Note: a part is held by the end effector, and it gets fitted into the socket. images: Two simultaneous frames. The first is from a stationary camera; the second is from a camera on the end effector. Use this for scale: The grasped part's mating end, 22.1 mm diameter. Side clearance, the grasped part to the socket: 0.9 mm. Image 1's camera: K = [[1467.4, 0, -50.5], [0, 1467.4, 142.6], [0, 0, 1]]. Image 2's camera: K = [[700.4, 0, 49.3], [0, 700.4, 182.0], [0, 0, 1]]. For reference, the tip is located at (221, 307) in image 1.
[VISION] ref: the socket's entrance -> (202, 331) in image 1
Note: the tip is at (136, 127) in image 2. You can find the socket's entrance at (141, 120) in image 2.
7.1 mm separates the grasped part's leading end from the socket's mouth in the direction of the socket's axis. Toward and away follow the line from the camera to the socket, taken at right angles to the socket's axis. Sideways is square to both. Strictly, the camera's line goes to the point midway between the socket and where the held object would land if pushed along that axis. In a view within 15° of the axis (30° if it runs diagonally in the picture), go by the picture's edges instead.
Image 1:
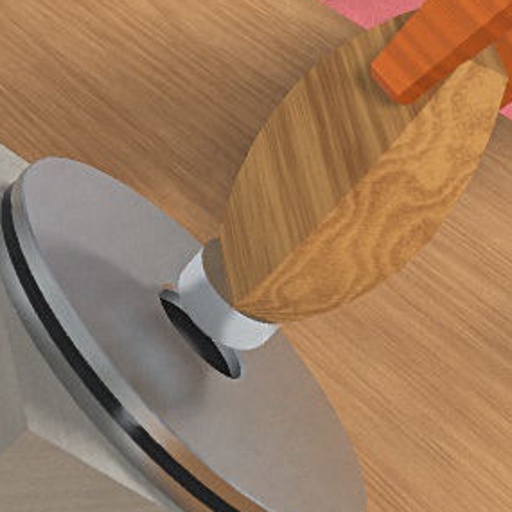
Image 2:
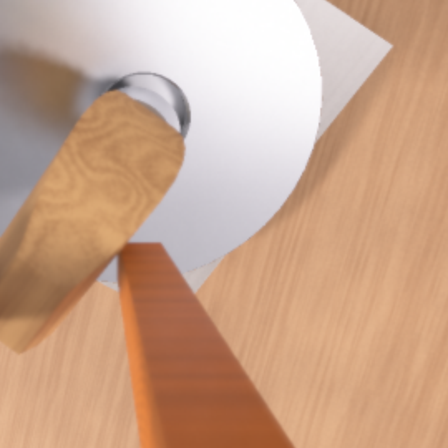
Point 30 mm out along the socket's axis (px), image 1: (308, 238)
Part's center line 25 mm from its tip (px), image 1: (292, 232)
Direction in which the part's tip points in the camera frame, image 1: [-0.44, 0.66, 0.61]
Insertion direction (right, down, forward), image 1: [-0.66, 0.67, 0.34]
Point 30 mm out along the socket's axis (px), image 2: (157, 164)
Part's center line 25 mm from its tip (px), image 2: (110, 167)
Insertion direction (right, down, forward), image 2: [0.00, -0.41, 0.91]
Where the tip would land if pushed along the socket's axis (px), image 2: (133, 118)
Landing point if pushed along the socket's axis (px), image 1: (197, 329)
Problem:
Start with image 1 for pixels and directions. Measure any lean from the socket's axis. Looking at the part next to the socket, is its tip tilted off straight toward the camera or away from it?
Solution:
Its tip is tilted off away from the camera.
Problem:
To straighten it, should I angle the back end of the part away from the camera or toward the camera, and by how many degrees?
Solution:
Away from the camera, 19 degrees
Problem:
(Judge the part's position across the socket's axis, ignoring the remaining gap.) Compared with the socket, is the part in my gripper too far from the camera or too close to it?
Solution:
It's too close to the camera.
